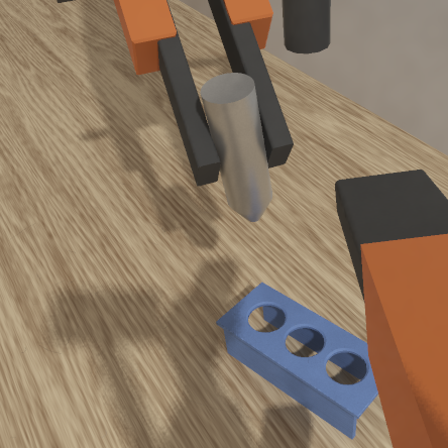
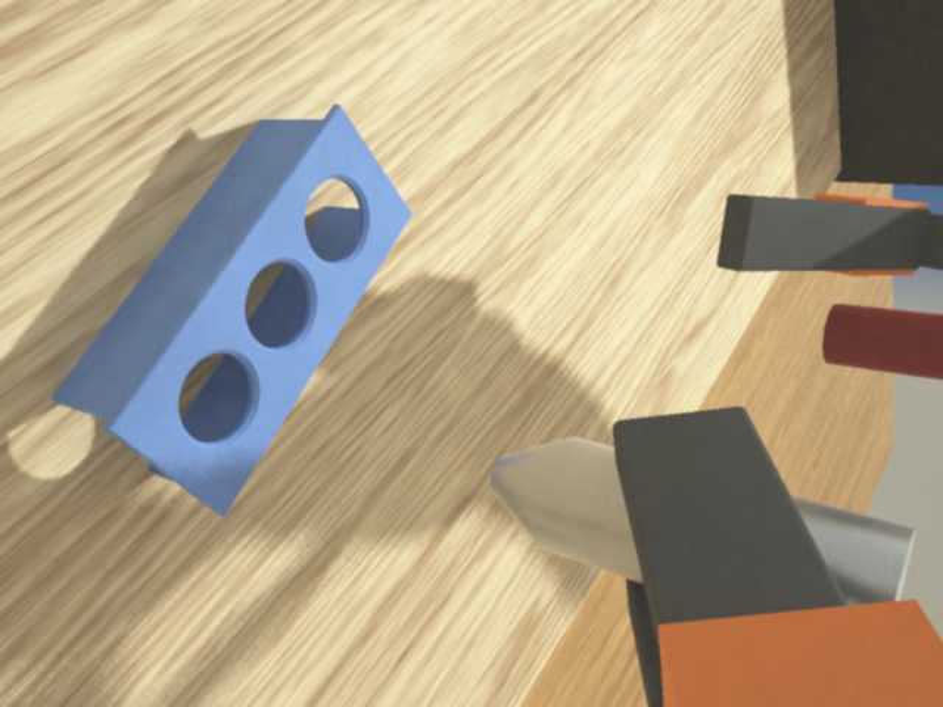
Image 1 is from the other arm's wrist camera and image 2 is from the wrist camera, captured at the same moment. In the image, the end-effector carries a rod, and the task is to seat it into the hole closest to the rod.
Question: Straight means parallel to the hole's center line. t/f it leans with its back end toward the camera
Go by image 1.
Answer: true
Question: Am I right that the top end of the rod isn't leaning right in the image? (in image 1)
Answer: Yes
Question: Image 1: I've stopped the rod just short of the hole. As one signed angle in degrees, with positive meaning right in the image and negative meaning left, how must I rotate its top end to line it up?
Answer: 4°
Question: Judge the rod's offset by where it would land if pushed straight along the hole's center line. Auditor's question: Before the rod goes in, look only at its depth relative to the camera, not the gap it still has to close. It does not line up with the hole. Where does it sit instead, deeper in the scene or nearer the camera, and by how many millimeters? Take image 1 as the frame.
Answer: Nearer the camera, 3.6 mm
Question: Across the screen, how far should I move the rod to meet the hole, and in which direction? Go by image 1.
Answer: 1.6 mm to the right
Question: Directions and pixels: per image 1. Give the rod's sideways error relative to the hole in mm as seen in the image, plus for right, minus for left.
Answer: -1.6 mm
